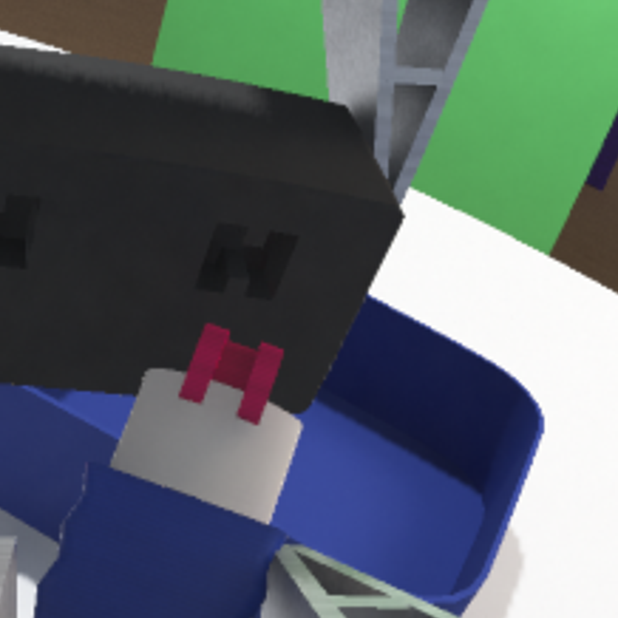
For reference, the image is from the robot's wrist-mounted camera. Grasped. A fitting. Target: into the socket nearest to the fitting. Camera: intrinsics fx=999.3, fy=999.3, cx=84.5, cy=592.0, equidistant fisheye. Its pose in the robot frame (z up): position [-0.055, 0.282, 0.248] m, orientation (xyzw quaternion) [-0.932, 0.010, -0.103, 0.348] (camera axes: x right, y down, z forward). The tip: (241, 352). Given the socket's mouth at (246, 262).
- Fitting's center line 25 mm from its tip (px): (165, 557)
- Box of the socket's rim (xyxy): [195, 223, 298, 299]
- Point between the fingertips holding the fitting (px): (141, 591)
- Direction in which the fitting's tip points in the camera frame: [0.36, -0.92, 0.16]
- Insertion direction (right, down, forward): [-0.07, -0.83, 0.55]
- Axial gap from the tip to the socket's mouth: 12.4 mm
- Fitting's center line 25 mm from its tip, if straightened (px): (284, 531)
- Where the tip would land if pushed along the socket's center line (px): (223, 283)
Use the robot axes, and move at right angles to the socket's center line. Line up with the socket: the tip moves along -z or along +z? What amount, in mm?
+z, 3.5 mm
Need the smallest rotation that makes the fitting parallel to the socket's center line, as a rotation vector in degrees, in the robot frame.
[-27, -2, 20]
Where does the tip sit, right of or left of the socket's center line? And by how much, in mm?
Left, 3.3 mm
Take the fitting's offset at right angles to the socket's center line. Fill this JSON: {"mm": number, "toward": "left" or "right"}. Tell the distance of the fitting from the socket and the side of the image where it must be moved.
{"mm": 3.3, "toward": "right"}
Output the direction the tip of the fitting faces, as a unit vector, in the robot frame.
[0.33, 0.77, 0.54]
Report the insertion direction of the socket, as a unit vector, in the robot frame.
[0.00, 0.99, 0.12]
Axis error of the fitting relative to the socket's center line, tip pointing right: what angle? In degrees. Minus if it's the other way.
+31
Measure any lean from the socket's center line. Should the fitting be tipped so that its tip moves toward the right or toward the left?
Its tip should move toward the left.
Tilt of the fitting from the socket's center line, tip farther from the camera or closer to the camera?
Closer
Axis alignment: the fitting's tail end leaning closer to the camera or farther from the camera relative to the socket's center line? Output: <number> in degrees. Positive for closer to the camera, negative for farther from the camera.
-15
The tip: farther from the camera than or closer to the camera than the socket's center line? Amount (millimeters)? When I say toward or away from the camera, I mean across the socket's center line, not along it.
Farther, 2.2 mm
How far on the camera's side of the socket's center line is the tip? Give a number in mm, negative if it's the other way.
-2.2
